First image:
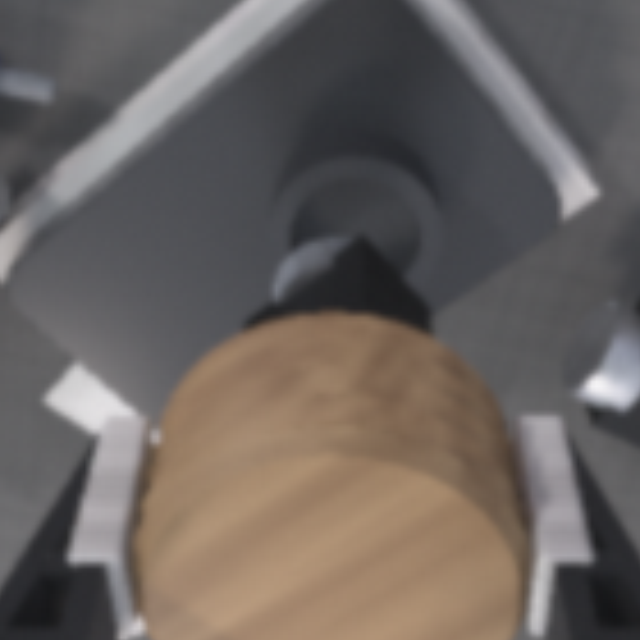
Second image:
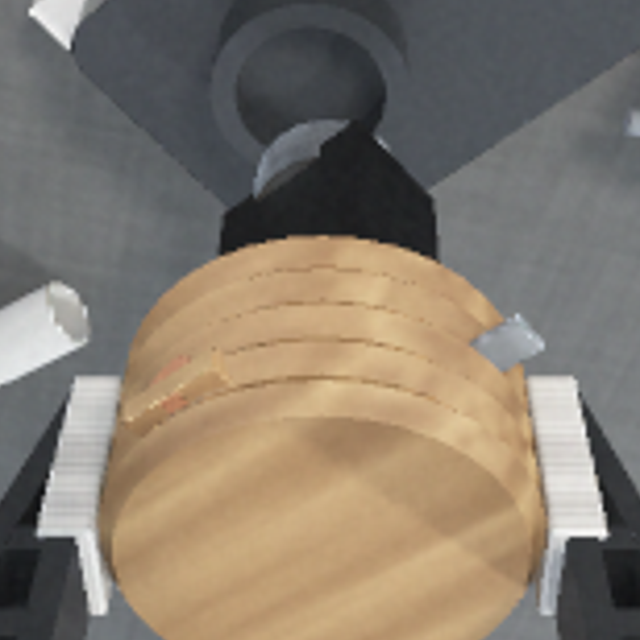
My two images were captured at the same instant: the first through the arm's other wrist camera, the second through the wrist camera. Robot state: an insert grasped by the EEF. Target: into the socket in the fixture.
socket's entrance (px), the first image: (355, 238)
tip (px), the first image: (337, 292)
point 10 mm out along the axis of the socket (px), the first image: (355, 266)
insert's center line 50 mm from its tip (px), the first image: (333, 492)
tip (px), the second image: (328, 179)
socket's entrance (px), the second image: (310, 96)
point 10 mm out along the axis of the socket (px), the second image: (309, 131)
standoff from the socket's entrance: 20.7 mm
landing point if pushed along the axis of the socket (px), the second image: (329, 103)
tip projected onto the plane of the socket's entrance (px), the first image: (338, 232)
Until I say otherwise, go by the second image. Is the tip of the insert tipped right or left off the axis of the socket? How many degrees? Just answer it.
0°
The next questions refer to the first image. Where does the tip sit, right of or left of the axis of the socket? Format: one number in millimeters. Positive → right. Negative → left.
-2.9
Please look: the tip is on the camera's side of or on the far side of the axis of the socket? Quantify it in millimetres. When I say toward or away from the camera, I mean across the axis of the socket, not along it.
camera's side, 1.1 mm
